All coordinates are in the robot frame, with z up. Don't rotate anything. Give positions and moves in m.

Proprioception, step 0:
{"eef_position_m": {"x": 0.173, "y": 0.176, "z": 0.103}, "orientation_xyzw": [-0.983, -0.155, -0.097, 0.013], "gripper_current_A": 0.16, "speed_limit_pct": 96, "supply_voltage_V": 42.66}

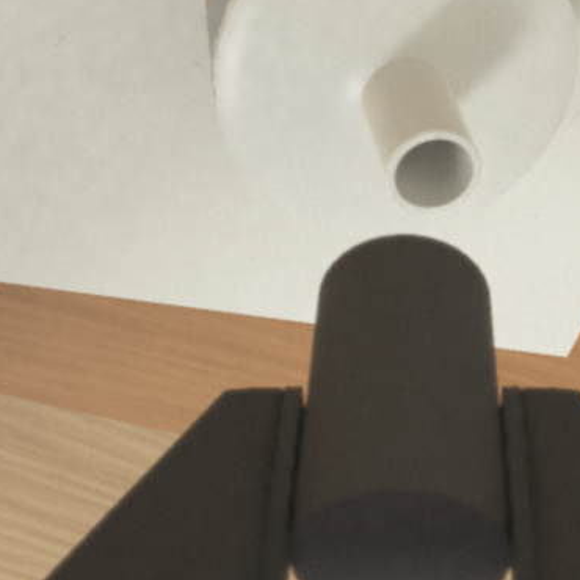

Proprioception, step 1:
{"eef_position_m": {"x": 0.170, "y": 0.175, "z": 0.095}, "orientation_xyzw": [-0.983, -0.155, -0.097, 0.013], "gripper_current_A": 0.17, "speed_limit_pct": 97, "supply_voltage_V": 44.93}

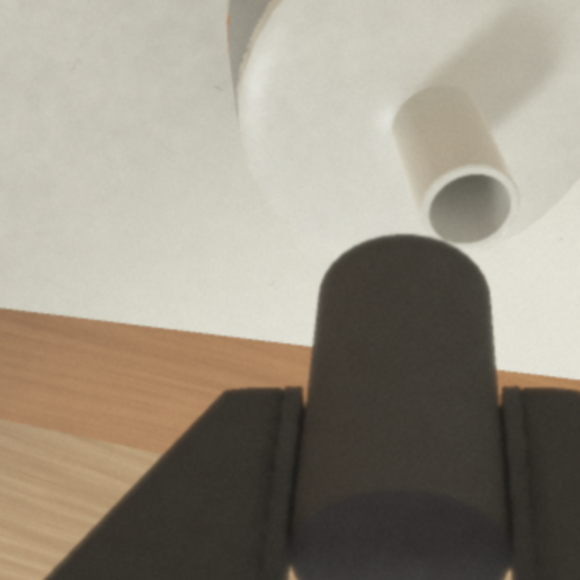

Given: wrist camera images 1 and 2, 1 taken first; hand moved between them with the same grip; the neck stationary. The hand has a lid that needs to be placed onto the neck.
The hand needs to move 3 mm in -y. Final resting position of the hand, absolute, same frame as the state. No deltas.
{"x": 0.170, "y": 0.172, "z": 0.095}
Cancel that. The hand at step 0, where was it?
{"x": 0.173, "y": 0.176, "z": 0.103}
